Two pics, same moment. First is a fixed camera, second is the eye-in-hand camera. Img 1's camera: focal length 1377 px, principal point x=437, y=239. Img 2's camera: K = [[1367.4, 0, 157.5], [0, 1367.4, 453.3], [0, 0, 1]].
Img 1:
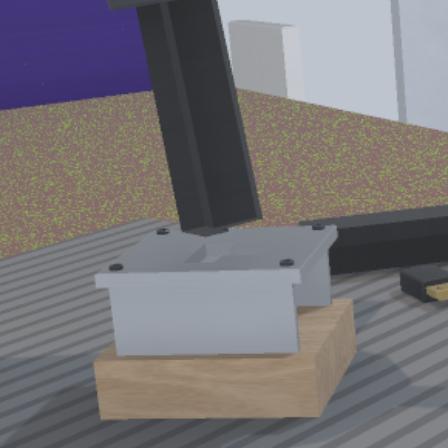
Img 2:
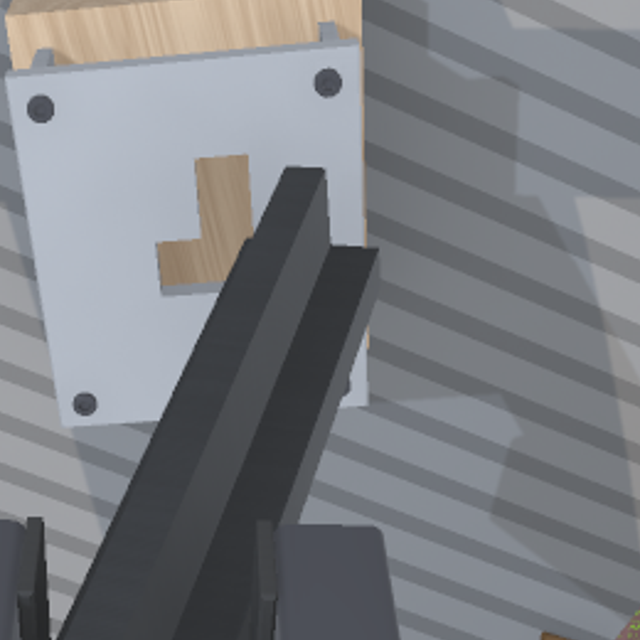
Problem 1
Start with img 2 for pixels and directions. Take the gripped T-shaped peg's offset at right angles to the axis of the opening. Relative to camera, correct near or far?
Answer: Far
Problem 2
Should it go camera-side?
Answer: No.
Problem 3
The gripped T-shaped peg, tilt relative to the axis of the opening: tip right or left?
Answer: Right
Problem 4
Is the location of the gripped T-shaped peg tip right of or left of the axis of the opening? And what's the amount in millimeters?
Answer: Right, 14.3 mm
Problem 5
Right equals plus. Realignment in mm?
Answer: -14.3 mm
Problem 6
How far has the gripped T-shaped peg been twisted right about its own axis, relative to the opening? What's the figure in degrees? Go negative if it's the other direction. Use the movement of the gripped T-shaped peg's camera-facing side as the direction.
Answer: 0
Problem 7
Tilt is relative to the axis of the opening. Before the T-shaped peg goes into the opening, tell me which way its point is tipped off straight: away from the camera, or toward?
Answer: Toward
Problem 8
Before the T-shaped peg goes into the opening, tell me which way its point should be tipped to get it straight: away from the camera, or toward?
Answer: Away
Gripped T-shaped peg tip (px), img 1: x=226, y=226
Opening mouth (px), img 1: x=230, y=251
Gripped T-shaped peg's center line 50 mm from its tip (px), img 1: x=196, y=80
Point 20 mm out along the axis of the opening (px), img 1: x=225, y=194
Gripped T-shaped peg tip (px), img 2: x=310, y=226
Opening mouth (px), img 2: x=226, y=225
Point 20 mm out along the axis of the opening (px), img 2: x=227, y=273
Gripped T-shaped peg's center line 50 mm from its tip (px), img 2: x=224, y=428
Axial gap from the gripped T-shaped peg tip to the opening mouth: 12.4 mm
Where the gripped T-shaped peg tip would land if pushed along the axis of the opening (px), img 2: x=305, y=198
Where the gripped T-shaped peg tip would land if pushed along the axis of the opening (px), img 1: x=230, y=262
